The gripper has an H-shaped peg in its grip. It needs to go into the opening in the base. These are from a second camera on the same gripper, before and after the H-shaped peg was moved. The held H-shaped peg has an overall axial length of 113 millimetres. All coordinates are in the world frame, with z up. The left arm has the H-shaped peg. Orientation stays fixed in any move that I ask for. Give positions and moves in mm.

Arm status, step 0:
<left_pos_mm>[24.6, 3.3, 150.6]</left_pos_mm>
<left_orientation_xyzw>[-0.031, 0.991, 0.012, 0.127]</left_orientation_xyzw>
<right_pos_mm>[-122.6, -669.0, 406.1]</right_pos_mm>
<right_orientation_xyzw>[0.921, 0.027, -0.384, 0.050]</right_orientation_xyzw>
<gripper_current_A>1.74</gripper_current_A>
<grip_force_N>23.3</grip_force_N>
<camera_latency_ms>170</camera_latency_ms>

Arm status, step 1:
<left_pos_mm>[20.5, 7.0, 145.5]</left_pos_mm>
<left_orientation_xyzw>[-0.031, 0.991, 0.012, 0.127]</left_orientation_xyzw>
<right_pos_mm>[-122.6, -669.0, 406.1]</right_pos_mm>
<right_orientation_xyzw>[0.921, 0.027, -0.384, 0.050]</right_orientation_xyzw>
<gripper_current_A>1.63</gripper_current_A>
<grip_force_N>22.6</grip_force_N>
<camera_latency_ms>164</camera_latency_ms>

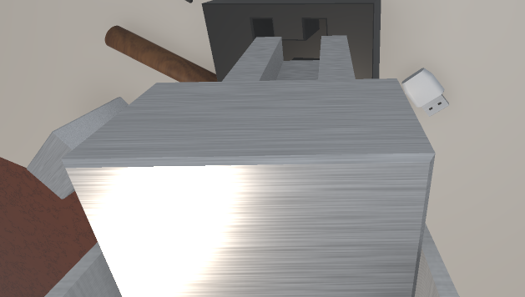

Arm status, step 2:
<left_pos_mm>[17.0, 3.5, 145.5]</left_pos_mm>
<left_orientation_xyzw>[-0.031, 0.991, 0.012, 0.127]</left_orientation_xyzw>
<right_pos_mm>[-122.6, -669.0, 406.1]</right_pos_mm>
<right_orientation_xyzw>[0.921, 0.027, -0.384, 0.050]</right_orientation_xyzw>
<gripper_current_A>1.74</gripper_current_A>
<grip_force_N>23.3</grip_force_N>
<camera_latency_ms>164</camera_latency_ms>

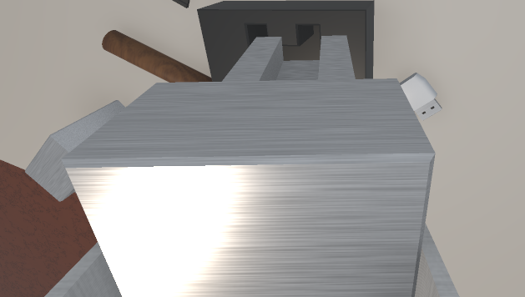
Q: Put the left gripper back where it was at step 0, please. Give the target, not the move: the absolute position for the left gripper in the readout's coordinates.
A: [24.6, 3.3, 150.6]

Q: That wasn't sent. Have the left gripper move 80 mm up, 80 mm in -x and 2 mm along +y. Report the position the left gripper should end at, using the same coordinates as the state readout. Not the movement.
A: [-63.0, 5.5, 225.5]

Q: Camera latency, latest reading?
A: 164 ms

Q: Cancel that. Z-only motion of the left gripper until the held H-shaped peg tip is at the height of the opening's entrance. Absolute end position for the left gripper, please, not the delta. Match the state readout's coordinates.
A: [17.0, 3.5, 121.9]
